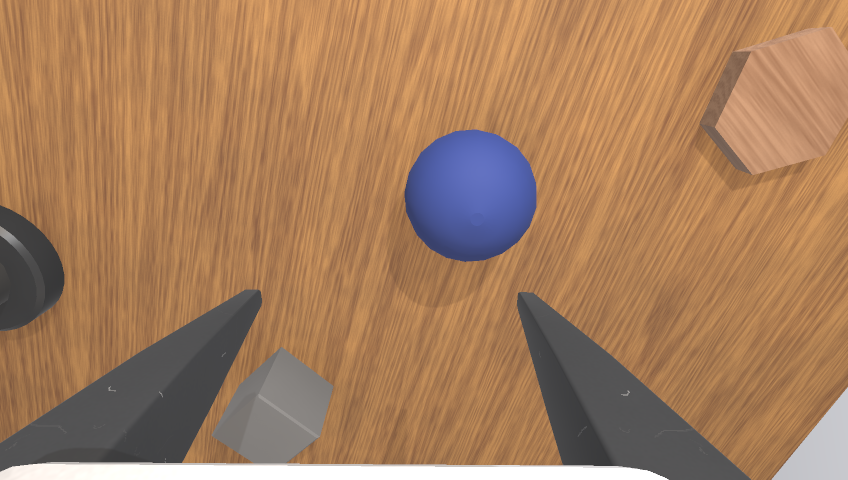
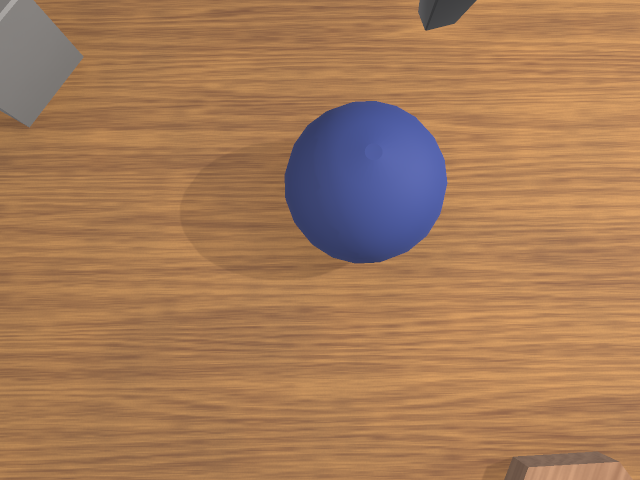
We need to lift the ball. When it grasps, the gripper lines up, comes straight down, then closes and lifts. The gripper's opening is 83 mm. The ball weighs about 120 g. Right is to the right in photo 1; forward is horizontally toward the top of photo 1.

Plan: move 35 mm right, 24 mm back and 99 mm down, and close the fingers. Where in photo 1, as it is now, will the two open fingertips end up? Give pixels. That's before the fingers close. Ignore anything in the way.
(392, 242) and (542, 244)

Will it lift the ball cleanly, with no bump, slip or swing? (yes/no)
no
